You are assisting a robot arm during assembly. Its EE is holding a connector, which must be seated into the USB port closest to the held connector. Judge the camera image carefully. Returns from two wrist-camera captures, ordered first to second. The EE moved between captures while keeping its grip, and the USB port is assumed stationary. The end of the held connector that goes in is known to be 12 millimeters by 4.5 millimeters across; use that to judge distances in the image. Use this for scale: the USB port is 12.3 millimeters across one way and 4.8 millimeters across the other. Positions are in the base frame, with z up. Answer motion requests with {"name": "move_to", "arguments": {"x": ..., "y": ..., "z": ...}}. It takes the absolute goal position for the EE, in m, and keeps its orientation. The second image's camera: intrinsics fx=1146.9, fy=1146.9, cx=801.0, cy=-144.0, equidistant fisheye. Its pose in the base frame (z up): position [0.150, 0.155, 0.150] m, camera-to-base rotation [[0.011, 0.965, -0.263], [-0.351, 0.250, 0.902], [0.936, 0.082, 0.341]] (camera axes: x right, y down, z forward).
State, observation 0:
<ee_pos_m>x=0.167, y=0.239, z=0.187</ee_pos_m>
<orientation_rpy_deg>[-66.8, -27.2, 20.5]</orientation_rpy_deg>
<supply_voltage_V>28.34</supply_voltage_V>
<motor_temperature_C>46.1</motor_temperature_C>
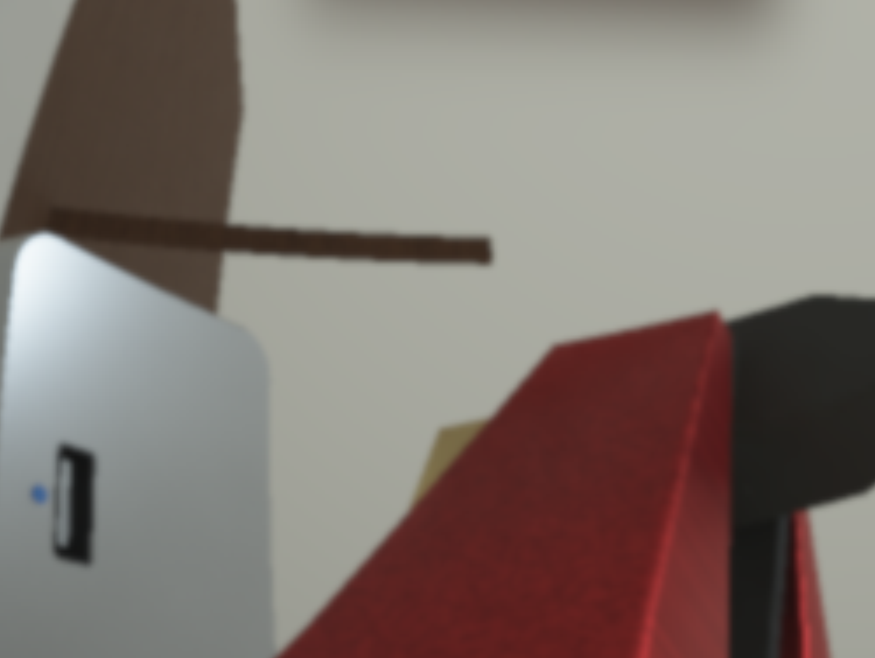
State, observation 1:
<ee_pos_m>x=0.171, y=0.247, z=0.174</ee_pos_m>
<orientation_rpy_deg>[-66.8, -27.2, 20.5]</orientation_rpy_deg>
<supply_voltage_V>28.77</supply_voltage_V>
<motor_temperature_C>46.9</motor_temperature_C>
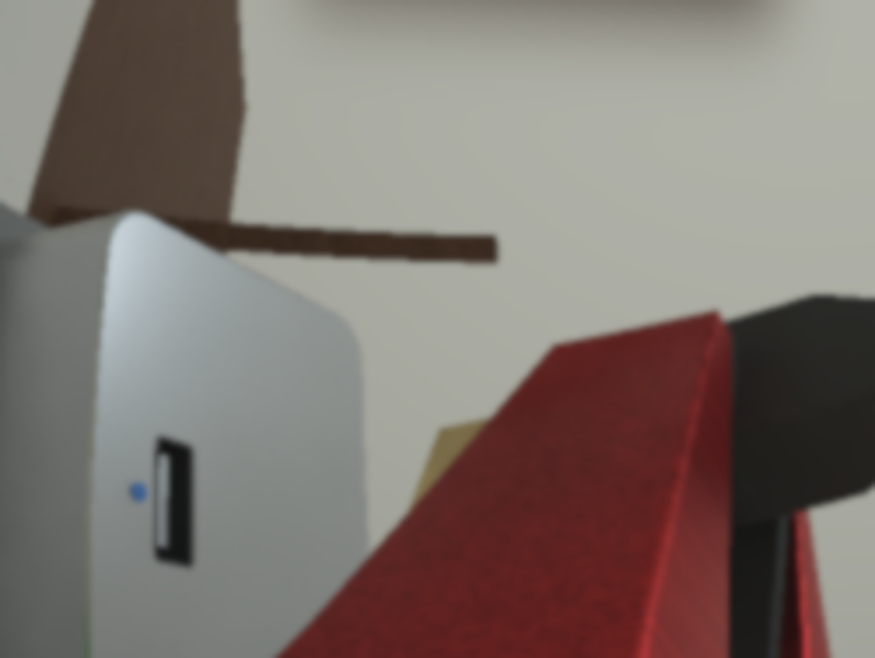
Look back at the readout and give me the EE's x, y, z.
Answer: x=0.171, y=0.247, z=0.174
